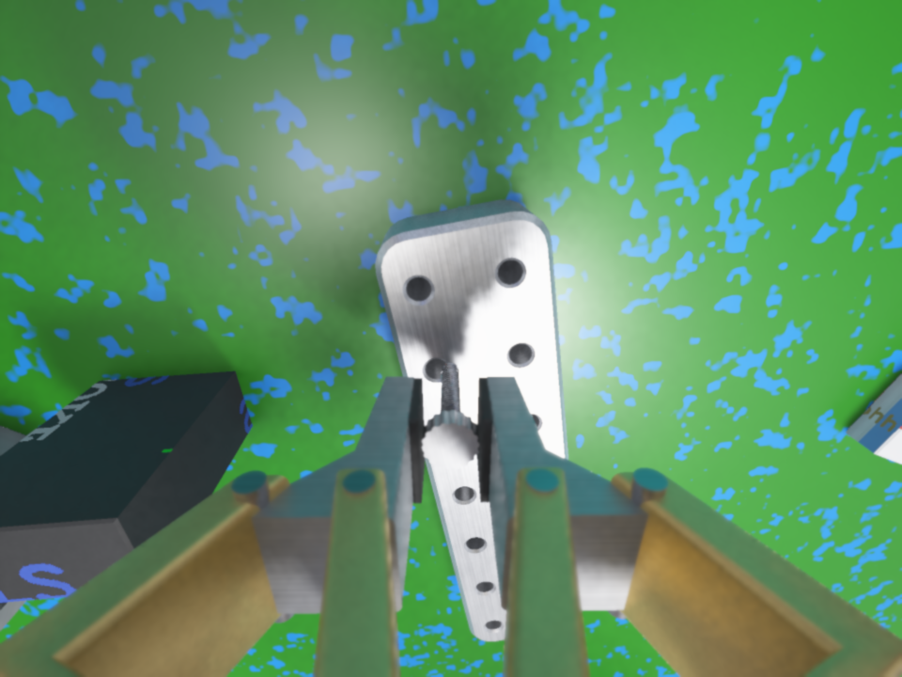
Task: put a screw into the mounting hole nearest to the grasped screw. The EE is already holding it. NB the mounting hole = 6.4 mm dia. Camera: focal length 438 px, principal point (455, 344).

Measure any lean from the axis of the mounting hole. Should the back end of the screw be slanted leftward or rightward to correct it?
It should be slanted rightward.
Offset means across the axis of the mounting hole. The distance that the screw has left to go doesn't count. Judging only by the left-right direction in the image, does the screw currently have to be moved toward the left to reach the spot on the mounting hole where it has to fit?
Yes
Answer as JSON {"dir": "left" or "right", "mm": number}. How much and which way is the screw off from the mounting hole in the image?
{"dir": "right", "mm": 3.8}
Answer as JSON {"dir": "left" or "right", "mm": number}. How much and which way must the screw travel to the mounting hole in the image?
{"dir": "left", "mm": 3.8}
